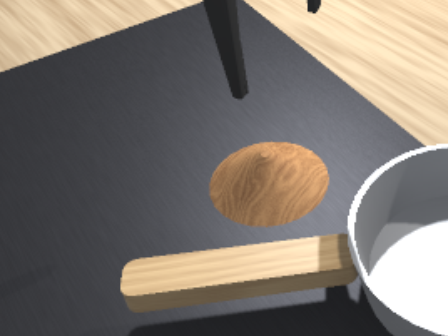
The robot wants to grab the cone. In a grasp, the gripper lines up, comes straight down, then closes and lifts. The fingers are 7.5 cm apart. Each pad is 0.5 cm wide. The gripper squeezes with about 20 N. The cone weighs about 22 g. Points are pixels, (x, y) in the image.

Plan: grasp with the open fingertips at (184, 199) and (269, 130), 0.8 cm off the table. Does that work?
No
